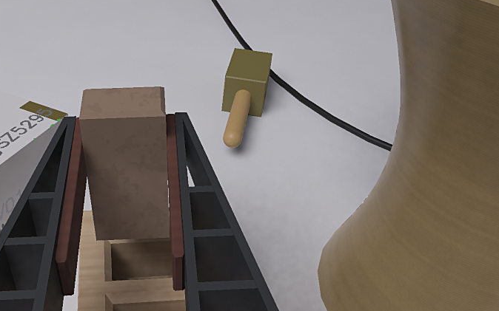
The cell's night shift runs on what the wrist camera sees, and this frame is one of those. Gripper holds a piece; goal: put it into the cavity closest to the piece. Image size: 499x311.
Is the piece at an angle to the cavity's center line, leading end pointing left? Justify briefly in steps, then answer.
Leading end at [133, 225]
30 mm back along its center line: [125, 131]
If it were straight, that would be at [134, 124]
The difference has a component of 8.6 px left
At about 4.57 px/mm, that's 8.6 / 4.57 = 1.9 mm
Its top leans asin(1.9 / 30) = 4° that way, so its leading end points right
Answer: no
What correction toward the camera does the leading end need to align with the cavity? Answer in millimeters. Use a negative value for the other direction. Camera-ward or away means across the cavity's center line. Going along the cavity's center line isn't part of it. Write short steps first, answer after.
Leading end at [133, 225], cavity at [150, 254]
Gap along the axis ≈ 10.1 mm
Pushed straight in, it lands at [133, 254]
Its miss has a component of 0.3 px toward the camera
Scale that way ≈ 2.82 px/mm
Offset = 0.3 / 2.82 = 0.1 mm
Answer: -0.1
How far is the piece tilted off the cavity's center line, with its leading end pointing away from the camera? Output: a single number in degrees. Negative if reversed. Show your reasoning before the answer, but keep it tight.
If it were straight, the piece would be seen about 47° from end-on
It's seen about 43° from end-on
Its top leans 47 - 43 = 4° toward the camera, so its leading end points away from the camera
Answer: 4
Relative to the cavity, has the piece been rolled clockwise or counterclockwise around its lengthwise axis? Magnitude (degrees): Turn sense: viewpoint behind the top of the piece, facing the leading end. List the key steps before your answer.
Across its leading end, its midline runs from [101, 226] to [164, 224]
Matched to the cavity, that would run from [101, 228] to [164, 222]
So it's rolled about 4° clockwise
Answer: clockwise, 4°
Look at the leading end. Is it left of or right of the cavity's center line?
left
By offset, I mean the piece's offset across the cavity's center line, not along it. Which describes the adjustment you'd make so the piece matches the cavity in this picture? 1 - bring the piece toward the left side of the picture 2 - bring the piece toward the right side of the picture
2
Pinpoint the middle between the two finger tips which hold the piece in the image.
[127, 132]
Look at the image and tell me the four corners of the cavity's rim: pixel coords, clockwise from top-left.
[110, 238], [185, 235], [192, 271], [111, 275]
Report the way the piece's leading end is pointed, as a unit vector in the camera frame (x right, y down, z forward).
[0.01, 0.79, 0.61]
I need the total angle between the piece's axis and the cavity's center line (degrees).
6°
